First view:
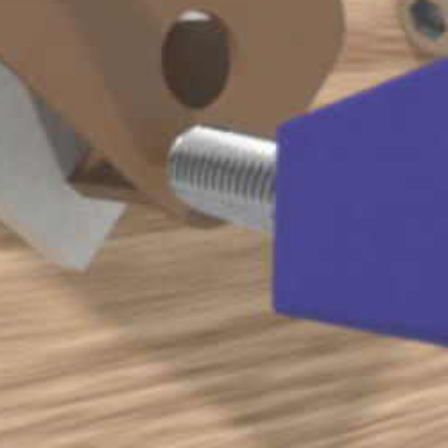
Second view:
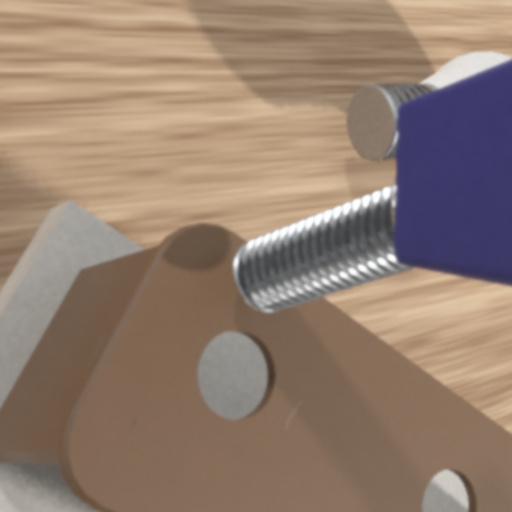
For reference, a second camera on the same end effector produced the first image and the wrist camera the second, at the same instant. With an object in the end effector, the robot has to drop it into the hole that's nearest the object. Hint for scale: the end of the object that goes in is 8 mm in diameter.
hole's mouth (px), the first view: (201, 61)
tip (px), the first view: (202, 166)
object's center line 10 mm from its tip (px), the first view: (260, 182)
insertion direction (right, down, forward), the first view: [-0.67, -0.14, 0.73]
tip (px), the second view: (261, 276)
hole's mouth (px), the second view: (237, 374)
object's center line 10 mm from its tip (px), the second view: (326, 253)
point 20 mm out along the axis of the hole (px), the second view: (357, 363)
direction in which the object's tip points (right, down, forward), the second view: [-0.75, 0.23, 0.62]
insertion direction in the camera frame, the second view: [-0.68, 0.14, 0.72]
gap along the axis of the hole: 3.6 mm
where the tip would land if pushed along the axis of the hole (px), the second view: (242, 280)
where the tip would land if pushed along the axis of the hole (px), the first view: (180, 164)

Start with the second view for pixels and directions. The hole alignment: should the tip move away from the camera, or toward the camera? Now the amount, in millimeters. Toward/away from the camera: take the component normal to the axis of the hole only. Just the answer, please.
toward, 2.3 mm

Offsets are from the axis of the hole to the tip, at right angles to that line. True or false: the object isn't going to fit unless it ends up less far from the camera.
True

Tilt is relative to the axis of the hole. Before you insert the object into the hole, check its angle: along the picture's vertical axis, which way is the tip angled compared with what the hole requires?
Down

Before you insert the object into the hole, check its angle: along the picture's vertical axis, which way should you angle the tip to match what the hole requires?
Up

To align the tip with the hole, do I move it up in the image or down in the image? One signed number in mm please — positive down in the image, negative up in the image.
+9.8

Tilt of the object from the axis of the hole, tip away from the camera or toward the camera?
toward

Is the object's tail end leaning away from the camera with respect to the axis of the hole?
yes

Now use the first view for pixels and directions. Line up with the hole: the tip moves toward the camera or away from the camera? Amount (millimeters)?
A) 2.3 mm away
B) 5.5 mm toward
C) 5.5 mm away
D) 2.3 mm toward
A

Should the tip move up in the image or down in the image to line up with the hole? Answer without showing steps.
up

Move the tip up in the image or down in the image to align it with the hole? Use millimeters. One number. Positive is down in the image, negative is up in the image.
-9.8

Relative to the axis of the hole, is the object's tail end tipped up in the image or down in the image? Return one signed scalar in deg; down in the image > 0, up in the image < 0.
+5

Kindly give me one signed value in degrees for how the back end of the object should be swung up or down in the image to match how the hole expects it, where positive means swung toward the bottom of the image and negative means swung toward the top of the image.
-5°
